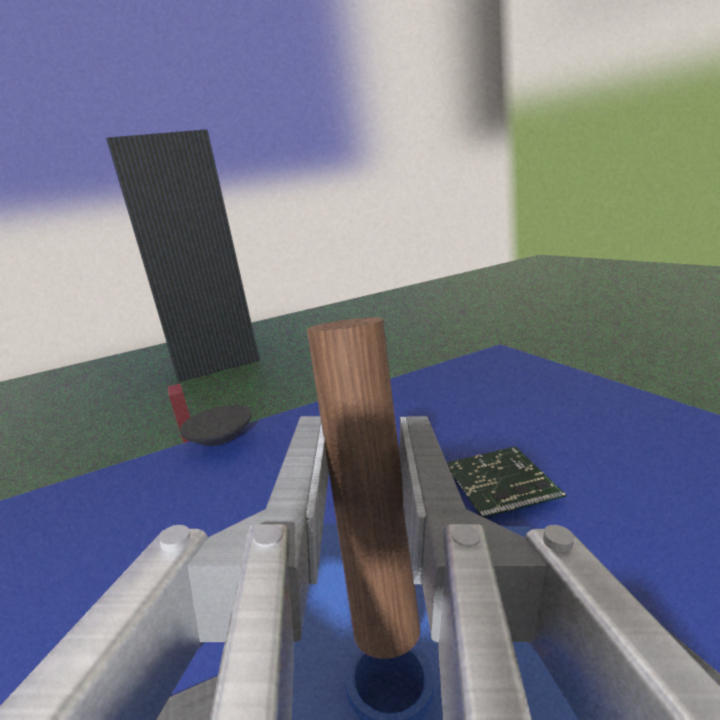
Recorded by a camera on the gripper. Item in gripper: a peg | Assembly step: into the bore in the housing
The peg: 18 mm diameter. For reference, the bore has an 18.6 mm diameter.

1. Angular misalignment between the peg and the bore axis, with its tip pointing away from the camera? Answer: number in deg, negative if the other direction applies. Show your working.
Tip at (386, 630)
50 mm back along its center line: (363, 457)
If it were straight, that would be at (380, 471)
The difference has a component of 17.4 px away from the camera
At about 2.32 px/mm, that's 17.4 / 2.32 = 7.5 mm
Its rear end leans asin(7.5 / 50) = 9° that way, so its tip points towards the camera
Answer: -9
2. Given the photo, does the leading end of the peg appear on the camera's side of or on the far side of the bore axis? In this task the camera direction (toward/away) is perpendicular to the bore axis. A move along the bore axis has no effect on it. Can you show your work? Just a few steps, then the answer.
Tip at (386, 630), bore at (389, 674)
Gap along the axis ≈ 9.6 mm
Pushed straight in, it lands at (387, 656)
Its miss has a component of 18.3 px away from the camera
Scale that way ≈ 3.57 px/mm
Offset = 18.3 / 3.57 = 5.1 mm
Answer: Far side
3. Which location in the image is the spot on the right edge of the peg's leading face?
(420, 627)
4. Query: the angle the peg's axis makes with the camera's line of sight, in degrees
48
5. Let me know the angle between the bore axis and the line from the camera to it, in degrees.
36
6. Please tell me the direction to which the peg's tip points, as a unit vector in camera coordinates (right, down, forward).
[0.13, 0.97, 0.19]
